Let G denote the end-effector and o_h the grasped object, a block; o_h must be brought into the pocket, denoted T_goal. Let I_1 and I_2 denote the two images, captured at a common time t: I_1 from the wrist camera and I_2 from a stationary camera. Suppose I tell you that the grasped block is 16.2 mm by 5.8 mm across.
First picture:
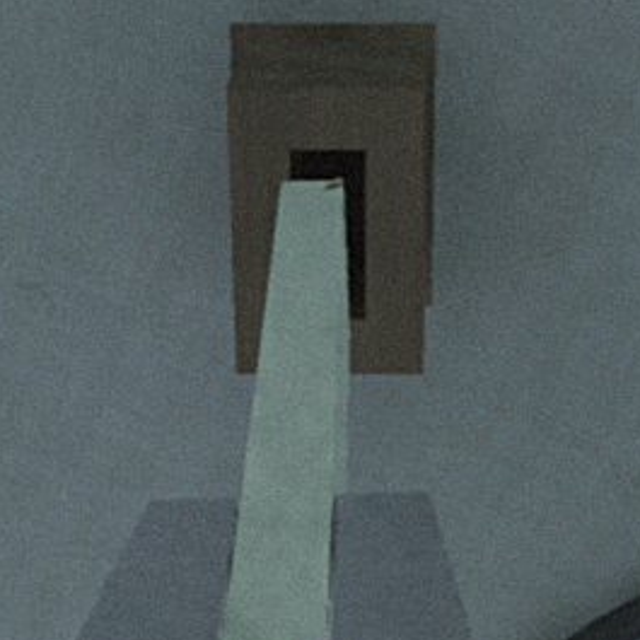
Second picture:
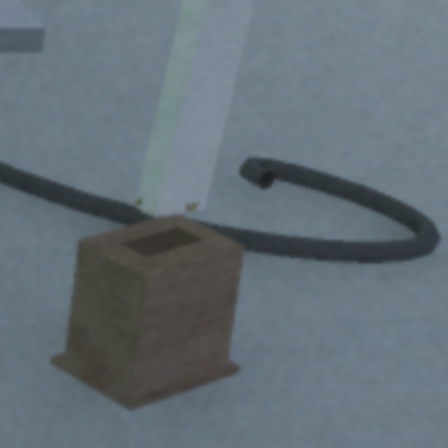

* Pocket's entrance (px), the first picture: (328, 236)
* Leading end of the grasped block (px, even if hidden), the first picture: (316, 255)
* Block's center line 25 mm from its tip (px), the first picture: (308, 384)
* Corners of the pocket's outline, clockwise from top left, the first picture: (289, 149), (365, 149), (365, 320), (293, 320)
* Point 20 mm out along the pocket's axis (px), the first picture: (323, 299)
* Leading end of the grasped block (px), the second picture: (168, 211)
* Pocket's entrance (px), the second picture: (162, 241)
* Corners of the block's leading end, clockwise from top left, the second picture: (139, 210), (183, 205), (197, 212), (154, 217)
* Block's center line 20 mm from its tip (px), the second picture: (189, 123)
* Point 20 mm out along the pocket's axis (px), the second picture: (173, 155)
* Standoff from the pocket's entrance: 8 mm
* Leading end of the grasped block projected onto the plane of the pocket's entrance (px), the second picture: (164, 243)
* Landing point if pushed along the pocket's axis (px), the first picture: (319, 234)
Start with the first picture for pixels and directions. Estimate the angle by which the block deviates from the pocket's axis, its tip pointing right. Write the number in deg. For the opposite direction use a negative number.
-1
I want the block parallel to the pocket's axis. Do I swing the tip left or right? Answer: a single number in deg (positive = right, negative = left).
1
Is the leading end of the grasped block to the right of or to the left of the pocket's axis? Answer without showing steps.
Left
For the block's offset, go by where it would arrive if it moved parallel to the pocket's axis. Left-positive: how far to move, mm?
-1 mm
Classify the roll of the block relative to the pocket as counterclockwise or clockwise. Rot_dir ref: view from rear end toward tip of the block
Counterclockwise
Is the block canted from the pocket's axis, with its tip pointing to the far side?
No
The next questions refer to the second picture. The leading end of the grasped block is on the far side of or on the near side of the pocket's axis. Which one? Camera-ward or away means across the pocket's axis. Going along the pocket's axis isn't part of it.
Near side
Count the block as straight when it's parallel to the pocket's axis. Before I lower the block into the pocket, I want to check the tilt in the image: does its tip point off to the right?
No
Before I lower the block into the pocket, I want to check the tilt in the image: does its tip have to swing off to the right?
Yes
